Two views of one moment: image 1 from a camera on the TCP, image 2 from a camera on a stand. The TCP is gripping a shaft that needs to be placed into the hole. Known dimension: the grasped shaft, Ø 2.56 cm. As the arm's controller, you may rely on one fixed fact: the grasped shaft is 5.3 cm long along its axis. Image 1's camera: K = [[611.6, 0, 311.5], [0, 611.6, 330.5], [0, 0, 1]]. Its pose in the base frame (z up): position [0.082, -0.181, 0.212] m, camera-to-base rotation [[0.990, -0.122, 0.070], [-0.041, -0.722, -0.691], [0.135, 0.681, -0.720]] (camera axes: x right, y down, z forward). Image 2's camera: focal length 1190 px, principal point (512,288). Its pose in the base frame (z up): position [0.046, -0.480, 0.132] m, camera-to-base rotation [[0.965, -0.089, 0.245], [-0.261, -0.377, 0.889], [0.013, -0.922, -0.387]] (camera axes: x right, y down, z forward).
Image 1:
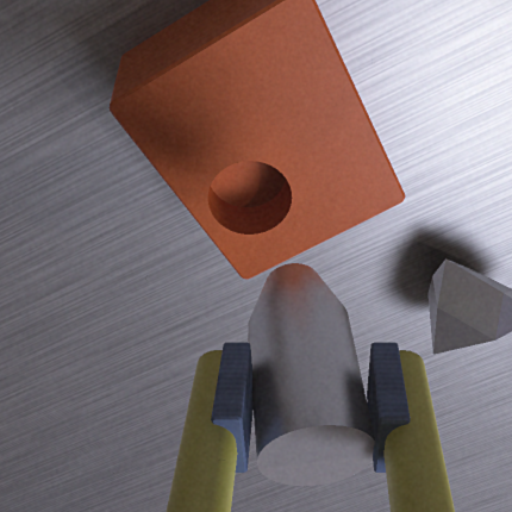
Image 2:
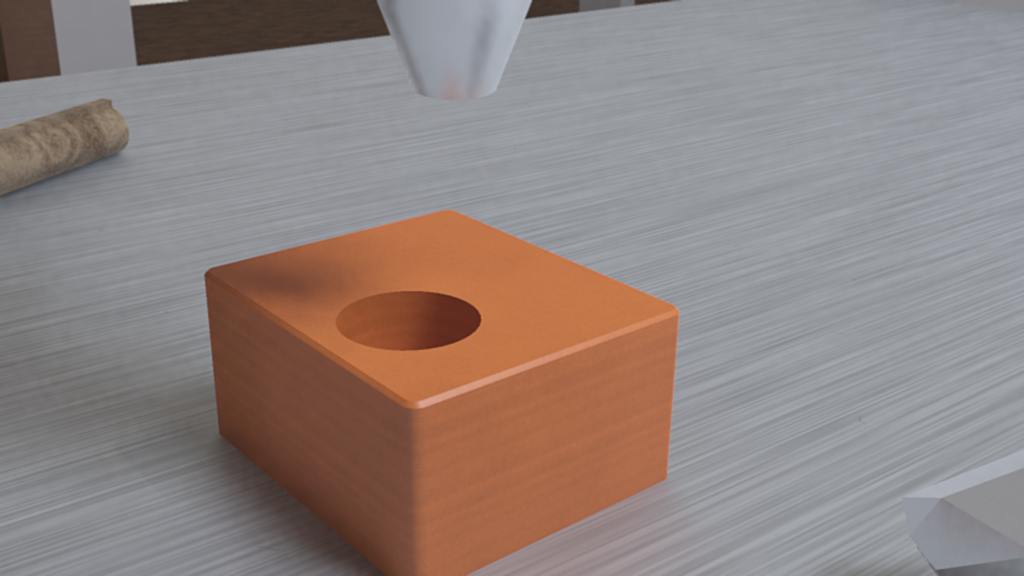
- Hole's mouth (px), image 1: (250,199)
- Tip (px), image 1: (292,283)
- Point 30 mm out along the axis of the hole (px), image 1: (257,255)
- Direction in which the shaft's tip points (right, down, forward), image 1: [-0.12, -0.76, 0.64]
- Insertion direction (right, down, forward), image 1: [-0.13, -0.68, 0.72]
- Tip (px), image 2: (454,85)
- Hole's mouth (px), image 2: (408,319)
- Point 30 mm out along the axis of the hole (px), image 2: (405,161)
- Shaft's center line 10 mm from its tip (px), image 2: (454,27)
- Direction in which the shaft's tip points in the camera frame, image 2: [-0.02, 0.88, 0.48]
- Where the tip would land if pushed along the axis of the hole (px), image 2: (455,316)
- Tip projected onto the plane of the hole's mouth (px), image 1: (277,198)
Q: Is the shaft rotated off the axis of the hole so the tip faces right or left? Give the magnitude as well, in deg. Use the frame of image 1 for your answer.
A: Right, 1.2°
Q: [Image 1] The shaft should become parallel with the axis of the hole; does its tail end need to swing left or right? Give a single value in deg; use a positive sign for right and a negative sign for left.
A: 1.2
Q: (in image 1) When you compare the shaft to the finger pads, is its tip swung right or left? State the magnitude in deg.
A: Left, 6.9°
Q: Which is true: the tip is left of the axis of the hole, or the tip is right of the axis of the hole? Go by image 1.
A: Right
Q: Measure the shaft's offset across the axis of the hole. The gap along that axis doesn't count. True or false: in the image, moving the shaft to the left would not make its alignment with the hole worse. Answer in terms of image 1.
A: True
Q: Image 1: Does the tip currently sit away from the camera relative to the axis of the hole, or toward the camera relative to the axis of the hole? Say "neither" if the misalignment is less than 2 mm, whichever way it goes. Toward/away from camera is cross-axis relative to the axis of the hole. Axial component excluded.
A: neither
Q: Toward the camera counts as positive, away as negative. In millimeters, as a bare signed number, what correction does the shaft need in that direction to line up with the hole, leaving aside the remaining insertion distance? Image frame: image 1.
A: 1.1
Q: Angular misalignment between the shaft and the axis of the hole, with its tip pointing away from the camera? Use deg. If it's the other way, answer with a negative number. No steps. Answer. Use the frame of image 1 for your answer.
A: -6.0
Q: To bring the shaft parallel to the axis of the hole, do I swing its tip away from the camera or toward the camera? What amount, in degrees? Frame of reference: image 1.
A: Away, 6.0°
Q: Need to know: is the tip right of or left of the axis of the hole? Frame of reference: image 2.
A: Right
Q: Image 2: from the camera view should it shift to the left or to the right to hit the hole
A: to the left
